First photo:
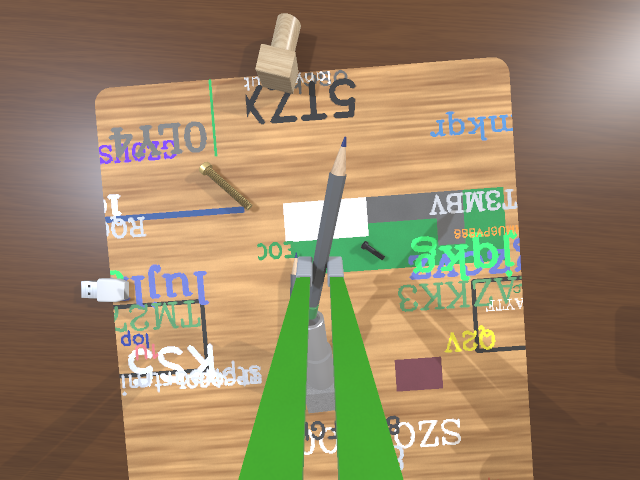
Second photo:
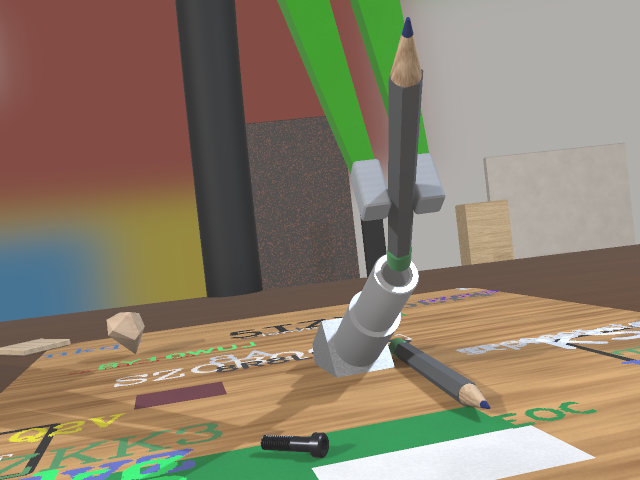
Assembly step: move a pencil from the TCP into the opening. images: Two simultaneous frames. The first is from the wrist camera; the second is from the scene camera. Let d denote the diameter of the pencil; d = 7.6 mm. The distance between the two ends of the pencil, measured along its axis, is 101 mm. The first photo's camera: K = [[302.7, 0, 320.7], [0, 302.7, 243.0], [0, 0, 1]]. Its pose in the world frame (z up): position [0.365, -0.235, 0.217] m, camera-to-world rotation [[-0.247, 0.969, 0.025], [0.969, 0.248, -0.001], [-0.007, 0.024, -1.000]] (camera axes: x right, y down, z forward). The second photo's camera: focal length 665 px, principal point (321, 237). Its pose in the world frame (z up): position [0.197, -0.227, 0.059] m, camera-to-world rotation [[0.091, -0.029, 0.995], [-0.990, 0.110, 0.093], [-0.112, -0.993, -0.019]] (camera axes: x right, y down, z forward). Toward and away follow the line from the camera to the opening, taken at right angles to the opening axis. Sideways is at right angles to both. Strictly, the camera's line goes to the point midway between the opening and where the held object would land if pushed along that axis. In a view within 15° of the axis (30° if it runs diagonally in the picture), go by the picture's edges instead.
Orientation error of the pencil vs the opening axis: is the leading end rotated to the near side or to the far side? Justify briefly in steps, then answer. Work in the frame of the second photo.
Leading end at (399, 262)
50 mm back along its center line: (402, 173)
If it were straight, that would be at (451, 165)
The difference has a component of 25.1 px to the near side
At about 2.89 px/mm, that's 25.1 / 2.89 = 8.7 mm
Its rear end leans asin(8.7 / 50) = 10° that way, so its leading end points to the far side
So: far side
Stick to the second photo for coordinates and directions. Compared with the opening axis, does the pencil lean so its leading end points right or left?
right
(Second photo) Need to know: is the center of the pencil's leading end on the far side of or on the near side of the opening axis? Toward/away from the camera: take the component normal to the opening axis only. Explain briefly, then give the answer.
The second photo: leading end at (399, 262), opening at (396, 272)
The first photo: leading end at (309, 315), opening at (310, 318)
Let g be the gap along the axis, d the offset away from the second photo's camera, and s the offset to the right in the second photo
s ≈ -1.0 mm
In the second photo it looks 3.3 mm out along the axis: 0.56 g + 0.83 d = 3.3
In the first photo it looks 1.7 mm out along the axis: 0.69 g - 0.49 d + 0.54 s = 1.7
Solving: g = 4.1 mm, d = 1.2 mm
So: far side
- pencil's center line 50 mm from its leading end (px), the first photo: (324, 243)
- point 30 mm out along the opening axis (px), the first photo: (303, 279)
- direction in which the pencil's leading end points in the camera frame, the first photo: [-0.16, 0.83, 0.53]
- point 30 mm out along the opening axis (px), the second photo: (424, 221)
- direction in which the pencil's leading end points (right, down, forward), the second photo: [0.08, 0.49, 0.87]
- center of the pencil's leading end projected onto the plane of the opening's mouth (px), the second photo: (395, 268)
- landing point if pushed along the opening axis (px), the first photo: (310, 320)
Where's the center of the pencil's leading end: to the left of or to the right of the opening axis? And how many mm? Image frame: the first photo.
left, 0.3 mm
